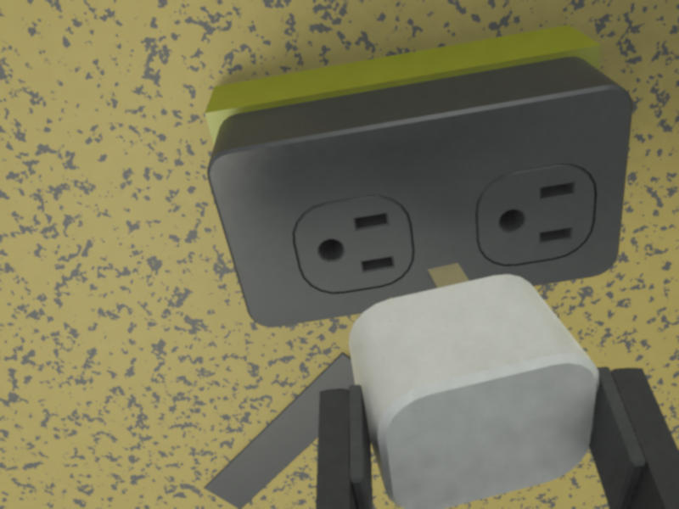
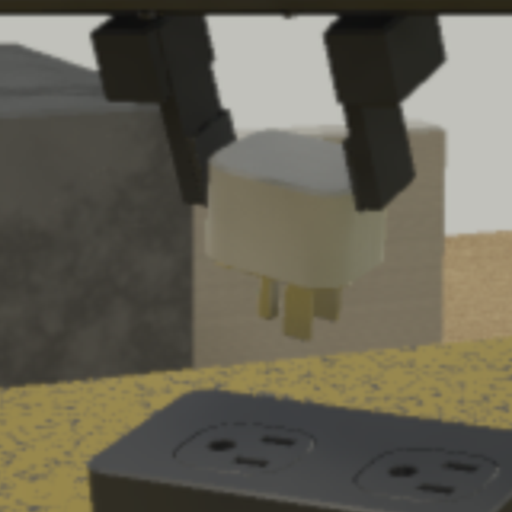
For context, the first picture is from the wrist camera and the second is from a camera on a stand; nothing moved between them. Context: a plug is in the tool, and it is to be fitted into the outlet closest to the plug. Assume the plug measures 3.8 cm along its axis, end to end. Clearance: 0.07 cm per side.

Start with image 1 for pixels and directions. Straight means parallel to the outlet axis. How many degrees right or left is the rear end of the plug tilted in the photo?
8° right.
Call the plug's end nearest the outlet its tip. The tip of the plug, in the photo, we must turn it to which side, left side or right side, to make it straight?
right
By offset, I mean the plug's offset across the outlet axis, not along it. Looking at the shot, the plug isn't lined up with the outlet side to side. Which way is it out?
Right
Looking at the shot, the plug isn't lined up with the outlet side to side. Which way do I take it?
Left
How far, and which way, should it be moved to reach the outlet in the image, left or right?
12.0 mm left
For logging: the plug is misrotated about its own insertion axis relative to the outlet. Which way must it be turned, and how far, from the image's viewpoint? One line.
counterclockwise 2 degrees
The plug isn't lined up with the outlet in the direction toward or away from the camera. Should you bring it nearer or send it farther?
Farther
